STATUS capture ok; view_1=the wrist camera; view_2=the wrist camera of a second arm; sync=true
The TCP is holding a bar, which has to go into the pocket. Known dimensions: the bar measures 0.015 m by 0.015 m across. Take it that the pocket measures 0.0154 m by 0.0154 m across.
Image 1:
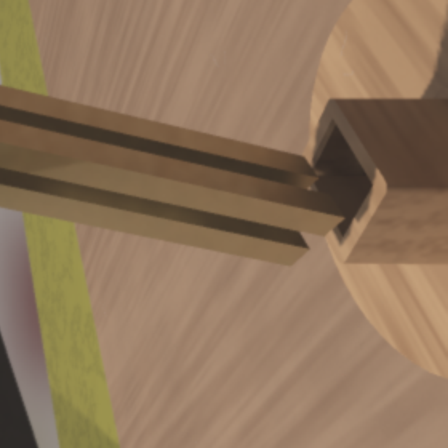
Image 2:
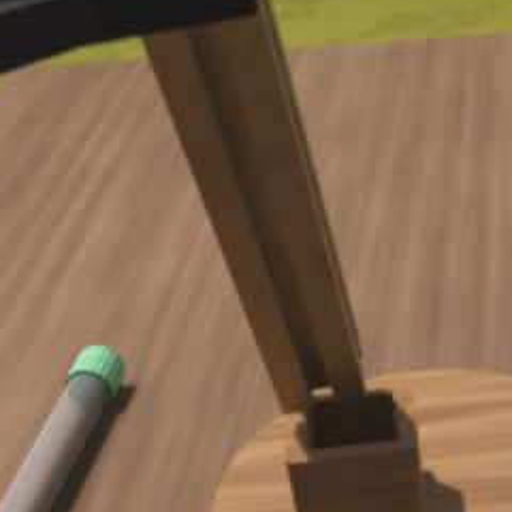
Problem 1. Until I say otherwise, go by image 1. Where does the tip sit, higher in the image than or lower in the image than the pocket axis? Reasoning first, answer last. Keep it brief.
Tip at (297, 210), pocket at (336, 180)
Gap along the axis ≈ 7.4 mm
Pushed straight in, it lands at (338, 211)
Its miss has a component of 31.5 px toward the bottom of the picture
Scale that way ≈ 5.34 px/mm
Offset = 31.5 / 5.34 = 5.9 mm
Answer: lower

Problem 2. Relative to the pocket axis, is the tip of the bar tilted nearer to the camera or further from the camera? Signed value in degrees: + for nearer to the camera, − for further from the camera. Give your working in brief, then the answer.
If it were straight, the bar would be seen about 64° from end-on
It's seen about 47° from end-on
Its back end leans 64 - 47 = 17° nearer to the camera, so its tip points further from the camera
Answer: -17

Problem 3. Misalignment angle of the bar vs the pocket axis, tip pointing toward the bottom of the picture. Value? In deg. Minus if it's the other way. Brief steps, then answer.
Tip at (297, 210)
50 mm back along its center line: (65, 160)
If it were straight, that would be at (32, 208)
The difference has a component of 48.0 px toward the top of the picture
At about 5.4 px/mm, that's 48.0 / 5.4 = 8.9 mm
Its back end leans asin(8.9 / 50) = 10° that way, so its tip points toward the bottom of the picture
Answer: +10
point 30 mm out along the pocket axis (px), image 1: (175, 179)
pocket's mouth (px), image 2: (350, 418)
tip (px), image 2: (322, 373)
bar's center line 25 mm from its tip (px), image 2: (293, 282)
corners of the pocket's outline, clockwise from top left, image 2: (308, 399), (391, 390), (395, 438), (307, 448)
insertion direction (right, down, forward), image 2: [0.09, 0.80, 0.59]
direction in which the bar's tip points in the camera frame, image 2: [0.12, 0.54, 0.83]
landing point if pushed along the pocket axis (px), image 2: (327, 407)

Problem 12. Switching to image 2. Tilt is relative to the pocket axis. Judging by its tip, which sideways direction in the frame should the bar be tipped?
Left

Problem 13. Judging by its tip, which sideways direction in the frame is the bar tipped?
Right
